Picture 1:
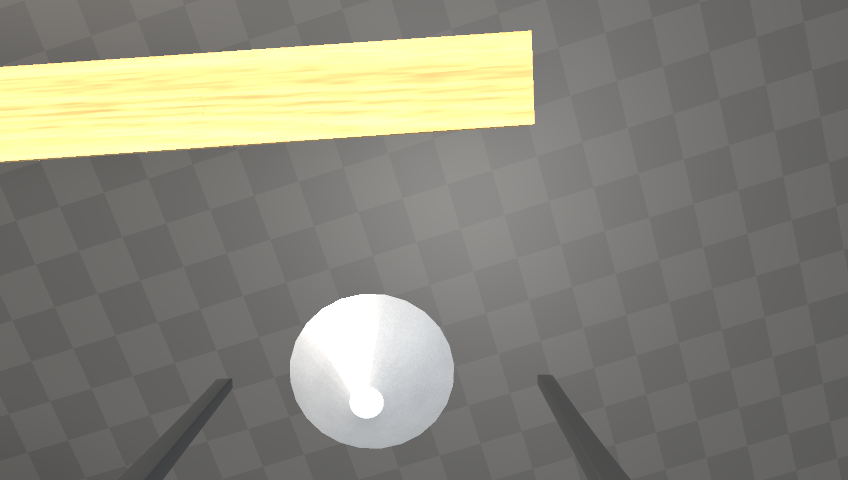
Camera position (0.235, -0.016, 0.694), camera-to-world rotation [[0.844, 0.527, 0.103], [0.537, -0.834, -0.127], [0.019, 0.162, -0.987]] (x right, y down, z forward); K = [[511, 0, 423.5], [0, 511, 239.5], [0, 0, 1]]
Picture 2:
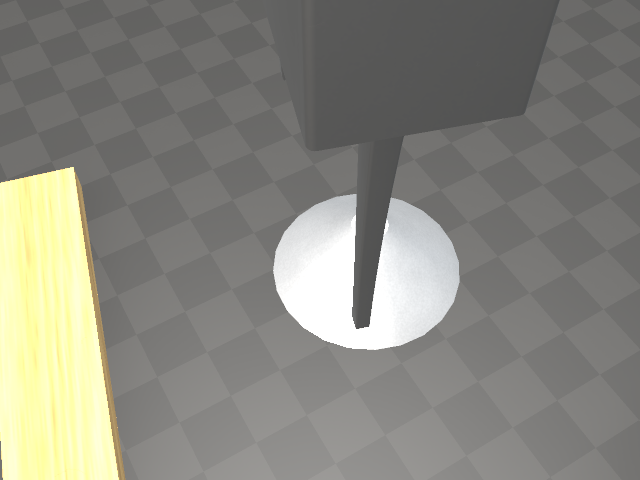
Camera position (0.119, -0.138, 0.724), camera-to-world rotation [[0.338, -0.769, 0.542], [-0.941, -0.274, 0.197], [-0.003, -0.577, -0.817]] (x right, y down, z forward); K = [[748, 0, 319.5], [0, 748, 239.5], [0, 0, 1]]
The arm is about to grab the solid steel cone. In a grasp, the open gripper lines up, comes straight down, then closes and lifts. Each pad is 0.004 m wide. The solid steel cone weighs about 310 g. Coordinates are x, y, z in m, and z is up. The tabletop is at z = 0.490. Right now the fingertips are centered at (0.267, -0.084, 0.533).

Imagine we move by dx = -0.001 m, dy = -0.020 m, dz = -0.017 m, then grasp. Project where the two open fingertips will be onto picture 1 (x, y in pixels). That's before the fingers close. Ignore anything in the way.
(220, 404) and (494, 400)

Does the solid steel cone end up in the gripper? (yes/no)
no

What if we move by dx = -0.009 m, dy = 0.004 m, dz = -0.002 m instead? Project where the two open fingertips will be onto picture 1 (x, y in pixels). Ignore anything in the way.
(217, 357) and (522, 354)
